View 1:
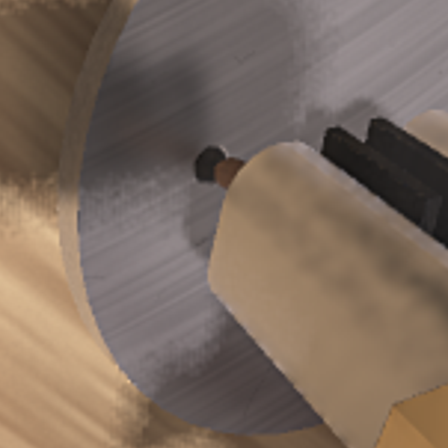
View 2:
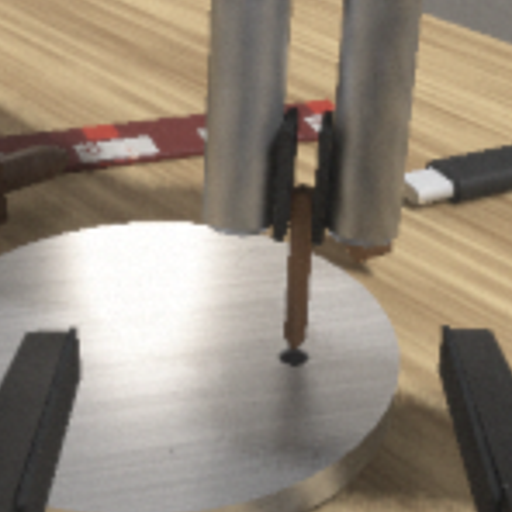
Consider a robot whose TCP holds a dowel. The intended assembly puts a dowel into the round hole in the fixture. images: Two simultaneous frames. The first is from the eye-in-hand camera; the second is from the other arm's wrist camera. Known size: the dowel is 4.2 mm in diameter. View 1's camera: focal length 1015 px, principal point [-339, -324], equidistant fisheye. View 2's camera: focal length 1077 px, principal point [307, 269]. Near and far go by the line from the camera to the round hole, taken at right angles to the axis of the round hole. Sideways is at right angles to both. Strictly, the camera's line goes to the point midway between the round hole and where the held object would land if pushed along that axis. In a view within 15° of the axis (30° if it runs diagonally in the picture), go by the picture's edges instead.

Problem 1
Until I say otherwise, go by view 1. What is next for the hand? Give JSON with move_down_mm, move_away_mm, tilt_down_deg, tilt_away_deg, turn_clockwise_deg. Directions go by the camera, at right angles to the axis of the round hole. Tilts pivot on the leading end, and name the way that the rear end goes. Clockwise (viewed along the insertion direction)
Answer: {"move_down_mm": 0.0, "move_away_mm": 0.0, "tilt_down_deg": 0, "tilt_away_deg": 0, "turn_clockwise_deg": 0}
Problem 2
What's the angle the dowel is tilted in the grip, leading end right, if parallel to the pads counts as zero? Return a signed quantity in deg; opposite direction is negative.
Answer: 0
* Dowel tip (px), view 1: [219, 168]
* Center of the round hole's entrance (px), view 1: [211, 165]
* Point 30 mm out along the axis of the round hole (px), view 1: [340, 218]
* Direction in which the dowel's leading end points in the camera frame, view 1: [0.01, 0.22, 0.98]
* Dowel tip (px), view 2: [294, 347]
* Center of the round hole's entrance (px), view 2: [293, 356]
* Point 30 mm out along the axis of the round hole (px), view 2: [301, 216]
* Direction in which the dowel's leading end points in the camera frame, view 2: [-0.06, 0.86, 0.52]
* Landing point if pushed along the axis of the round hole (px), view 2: [293, 356]
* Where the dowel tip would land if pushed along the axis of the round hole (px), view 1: [211, 165]
